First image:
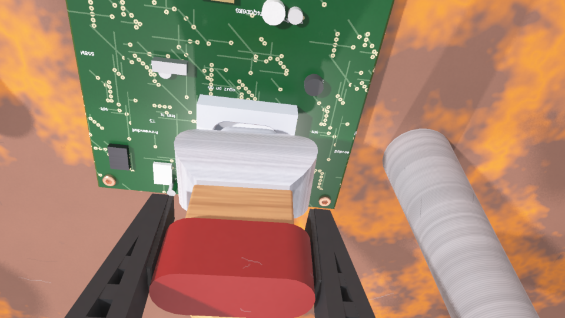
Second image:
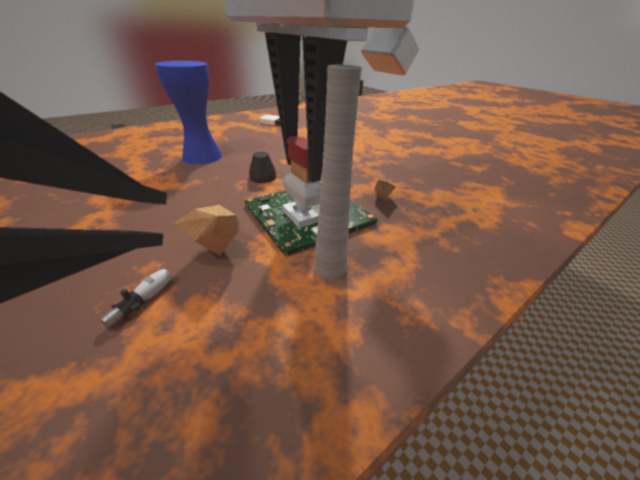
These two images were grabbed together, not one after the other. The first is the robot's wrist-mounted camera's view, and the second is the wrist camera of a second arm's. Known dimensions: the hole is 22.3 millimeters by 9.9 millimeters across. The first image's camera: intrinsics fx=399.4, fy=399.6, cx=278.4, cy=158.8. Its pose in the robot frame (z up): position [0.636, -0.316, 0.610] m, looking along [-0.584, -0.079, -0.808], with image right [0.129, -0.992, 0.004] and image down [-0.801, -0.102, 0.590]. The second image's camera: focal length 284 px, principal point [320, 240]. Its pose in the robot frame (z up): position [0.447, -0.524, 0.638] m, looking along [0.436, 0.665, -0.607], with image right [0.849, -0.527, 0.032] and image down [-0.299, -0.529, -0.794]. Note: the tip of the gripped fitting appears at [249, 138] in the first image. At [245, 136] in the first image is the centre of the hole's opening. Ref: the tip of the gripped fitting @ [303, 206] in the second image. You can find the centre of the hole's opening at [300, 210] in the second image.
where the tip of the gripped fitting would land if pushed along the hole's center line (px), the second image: [303, 210]
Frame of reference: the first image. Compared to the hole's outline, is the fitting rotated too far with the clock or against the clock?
against
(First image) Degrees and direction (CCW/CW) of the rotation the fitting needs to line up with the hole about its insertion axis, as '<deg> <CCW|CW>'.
3 CW
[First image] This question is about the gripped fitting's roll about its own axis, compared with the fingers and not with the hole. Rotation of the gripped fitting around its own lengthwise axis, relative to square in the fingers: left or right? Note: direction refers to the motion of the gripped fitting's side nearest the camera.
left
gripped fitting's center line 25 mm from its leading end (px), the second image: [303, 182]
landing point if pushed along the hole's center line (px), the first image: [249, 131]
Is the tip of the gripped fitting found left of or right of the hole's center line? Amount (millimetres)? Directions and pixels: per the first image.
1.4 mm right
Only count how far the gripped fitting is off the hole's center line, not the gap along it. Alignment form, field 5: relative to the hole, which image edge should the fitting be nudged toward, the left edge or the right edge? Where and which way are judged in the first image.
Left edge
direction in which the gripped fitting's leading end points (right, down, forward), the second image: [-0.03, 0.79, 0.61]
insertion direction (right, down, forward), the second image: [-0.03, 0.79, 0.61]
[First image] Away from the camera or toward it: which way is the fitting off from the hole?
toward
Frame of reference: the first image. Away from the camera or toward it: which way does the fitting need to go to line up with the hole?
away
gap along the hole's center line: 4.4 mm
